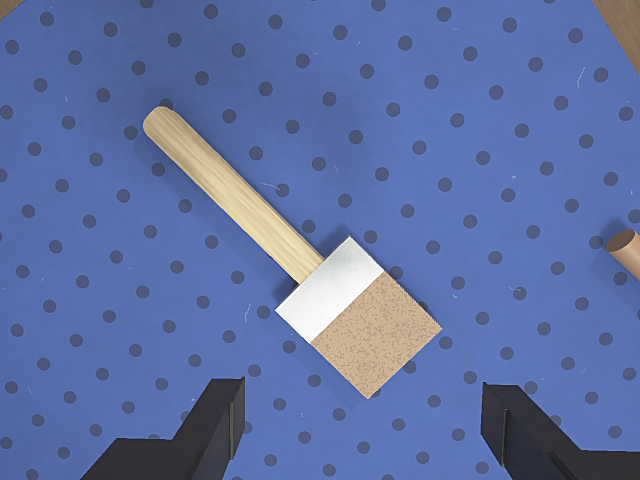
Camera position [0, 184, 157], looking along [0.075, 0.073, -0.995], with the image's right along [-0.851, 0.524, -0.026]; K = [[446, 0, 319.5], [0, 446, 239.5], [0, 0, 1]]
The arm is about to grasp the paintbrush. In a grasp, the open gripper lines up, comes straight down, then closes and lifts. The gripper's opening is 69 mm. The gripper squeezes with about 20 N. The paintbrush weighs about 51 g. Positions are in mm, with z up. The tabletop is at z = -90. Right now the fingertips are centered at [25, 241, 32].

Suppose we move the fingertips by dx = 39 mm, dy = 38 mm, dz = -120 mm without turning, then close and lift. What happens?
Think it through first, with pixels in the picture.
Open fingertips: [262, 393] and [383, 395]
Their height above the table: 2 mm
Way in: clear.
The fingers overlap it by 10 mm from their tips.
They meet a corner or a slope.
That's too steep for friction to hold.
Answer: It slips out as the fingers close.

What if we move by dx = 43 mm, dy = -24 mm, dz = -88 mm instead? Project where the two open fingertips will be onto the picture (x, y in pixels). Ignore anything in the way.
[180, 322] and [320, 325]

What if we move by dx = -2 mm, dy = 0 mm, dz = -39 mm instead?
[269, 352] and [452, 356]

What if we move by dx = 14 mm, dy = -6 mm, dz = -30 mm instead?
[221, 369] and [412, 374]

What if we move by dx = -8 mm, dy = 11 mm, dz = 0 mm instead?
[287, 418] and [523, 424]
